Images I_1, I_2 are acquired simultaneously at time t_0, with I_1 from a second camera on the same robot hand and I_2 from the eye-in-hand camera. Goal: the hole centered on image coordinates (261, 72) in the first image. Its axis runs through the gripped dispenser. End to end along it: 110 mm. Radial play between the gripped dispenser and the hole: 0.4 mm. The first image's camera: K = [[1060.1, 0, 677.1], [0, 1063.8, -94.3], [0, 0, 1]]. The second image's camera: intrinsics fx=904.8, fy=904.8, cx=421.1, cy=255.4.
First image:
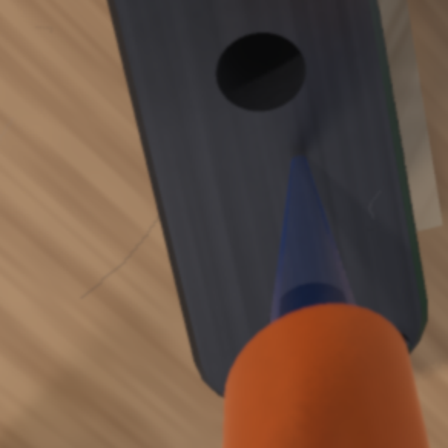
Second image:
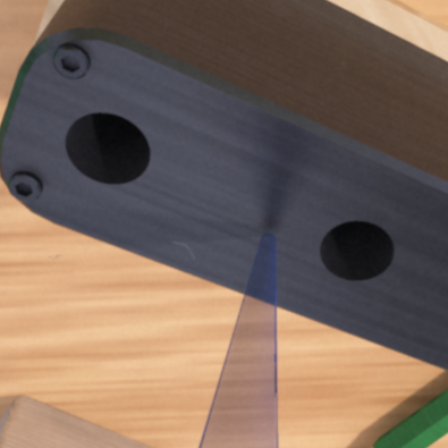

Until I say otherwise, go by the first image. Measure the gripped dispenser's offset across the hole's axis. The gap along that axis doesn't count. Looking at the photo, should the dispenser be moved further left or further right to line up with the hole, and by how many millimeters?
Further left, 5.5 mm
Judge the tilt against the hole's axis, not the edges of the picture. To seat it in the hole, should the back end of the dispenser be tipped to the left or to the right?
left
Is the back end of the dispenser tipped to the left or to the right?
right
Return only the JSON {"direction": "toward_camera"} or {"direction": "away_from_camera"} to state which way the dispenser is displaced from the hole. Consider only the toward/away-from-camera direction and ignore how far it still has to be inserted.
{"direction": "away_from_camera"}
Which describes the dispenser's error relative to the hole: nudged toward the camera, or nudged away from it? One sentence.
It's nudged away from the camera.
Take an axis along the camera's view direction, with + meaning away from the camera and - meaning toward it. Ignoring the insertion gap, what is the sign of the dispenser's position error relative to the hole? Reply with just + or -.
+
